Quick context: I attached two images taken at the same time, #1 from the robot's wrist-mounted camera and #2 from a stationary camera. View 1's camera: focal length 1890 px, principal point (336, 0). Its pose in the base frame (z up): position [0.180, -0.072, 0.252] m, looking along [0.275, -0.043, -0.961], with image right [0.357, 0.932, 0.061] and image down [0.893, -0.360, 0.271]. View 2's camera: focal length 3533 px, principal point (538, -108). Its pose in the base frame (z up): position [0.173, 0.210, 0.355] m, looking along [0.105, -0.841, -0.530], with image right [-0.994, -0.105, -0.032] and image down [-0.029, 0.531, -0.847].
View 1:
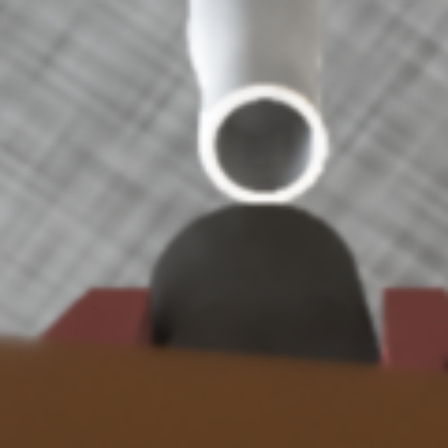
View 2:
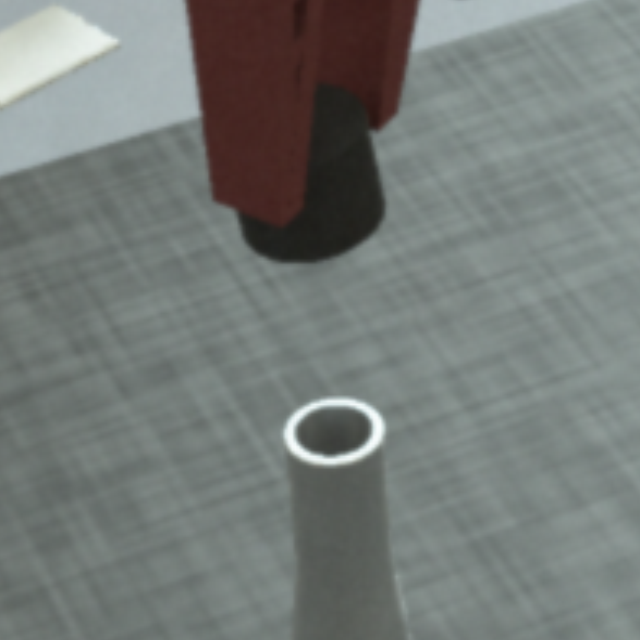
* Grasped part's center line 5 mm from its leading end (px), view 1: (260, 329)
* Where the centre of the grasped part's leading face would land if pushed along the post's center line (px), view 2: (330, 419)
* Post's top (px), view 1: (264, 146)
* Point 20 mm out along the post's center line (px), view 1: (270, 233)
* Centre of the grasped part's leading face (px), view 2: (314, 218)
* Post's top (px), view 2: (333, 430)
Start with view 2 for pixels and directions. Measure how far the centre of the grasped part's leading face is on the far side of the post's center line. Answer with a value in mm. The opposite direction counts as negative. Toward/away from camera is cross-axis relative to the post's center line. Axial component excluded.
2
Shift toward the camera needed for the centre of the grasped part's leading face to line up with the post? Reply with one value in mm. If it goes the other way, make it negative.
2
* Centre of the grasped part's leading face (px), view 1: (254, 294)
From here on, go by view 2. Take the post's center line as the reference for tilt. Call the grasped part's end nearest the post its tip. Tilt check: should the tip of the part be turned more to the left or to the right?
left
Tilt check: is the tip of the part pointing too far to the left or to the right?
right
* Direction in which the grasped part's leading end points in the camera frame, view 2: [0.15, 0.83, 0.54]
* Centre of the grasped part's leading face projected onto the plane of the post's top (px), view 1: (248, 159)
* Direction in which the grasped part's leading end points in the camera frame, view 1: [-0.13, -0.36, 0.92]
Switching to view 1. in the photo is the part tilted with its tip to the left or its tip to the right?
left
